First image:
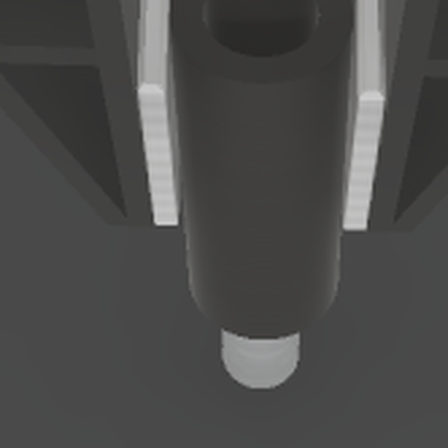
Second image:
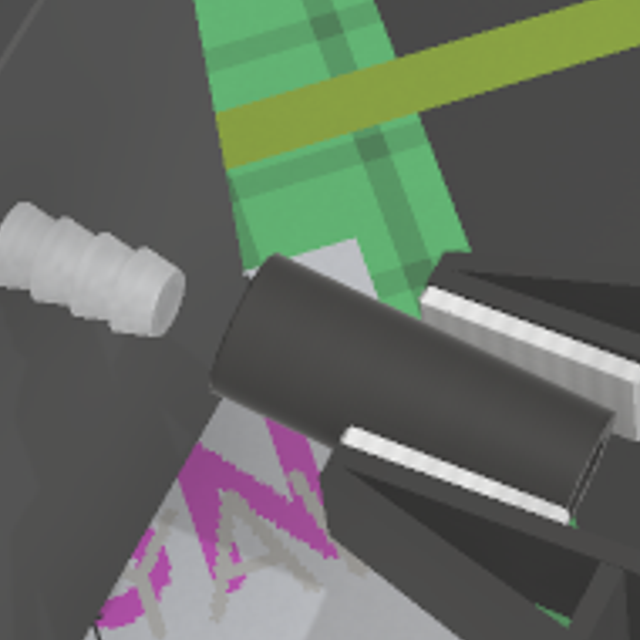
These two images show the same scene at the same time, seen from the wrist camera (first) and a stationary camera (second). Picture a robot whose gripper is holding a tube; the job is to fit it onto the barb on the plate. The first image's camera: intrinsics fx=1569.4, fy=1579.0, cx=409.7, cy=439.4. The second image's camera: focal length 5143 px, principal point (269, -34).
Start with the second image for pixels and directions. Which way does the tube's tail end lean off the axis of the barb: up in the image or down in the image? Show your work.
Leading end at (241, 321)
20 mm back along its center line: (475, 431)
If it were straight, that would be at (475, 410)
The difference has a component of 19.5 px down in the image
At about 13.13 px/mm, that's 19.5 / 13.13 = 1.5 mm
Its tail end leans asin(1.5 / 20) = 4° that way, so its leading end points up in the image
Answer: down

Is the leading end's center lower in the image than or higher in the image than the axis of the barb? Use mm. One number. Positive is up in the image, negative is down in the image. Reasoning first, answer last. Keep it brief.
Leading end at (241, 321), barb at (168, 303)
Gap along the axis ≈ 6.8 mm
Pushed straight on, it lands at (164, 291)
Its miss has a component of 10.2 px up in the image
Scale that way ≈ 12.86 px/mm
Offset = 10.2 / 12.86 = 0.8 mm
Answer: +0.8

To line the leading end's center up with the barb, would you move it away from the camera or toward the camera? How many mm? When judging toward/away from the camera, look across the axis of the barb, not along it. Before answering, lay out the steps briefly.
The second image: leading end at (241, 321), barb at (168, 303)
The first image: leading end at (263, 279), barb at (261, 290)
Let g be the gap along the axis, d the offset away from the second image's camera, and s the offset downward in the second image
s ≈ -0.8 mm
In the second image it looks 5.8 mm out along the axis: 0.94 g + 0.33 d = 5.8
In the first image it looks 0.9 mm out along the axis: 0.41 g + 0.81 d + 0.41 s = 0.9
Solving: g = 6.9 mm, d = -2.0 mm
Answer: 2.0 mm away

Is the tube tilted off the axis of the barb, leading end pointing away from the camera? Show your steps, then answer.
If it were straight, the tube would be seen about 72° from end-on
It's seen about 82° from end-on
Its tail end leans 82 - 72 = 10° away from the camera, so its leading end points toward the camera
Answer: no
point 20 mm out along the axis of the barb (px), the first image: (262, 177)
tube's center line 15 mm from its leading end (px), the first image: (262, 157)
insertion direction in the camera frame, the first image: [-0.09, 0.32, 0.94]
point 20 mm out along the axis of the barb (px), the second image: (397, 392)
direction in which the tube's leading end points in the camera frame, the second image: [-0.90, -0.41, 0.17]
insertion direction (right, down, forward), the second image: [-0.89, -0.32, 0.33]
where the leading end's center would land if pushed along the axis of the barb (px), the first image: (263, 313)
